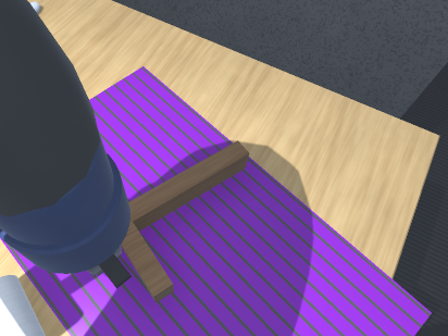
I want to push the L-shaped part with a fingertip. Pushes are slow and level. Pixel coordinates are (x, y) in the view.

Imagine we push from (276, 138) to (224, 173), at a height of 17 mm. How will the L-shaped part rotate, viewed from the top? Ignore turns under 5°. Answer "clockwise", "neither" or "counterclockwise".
neither
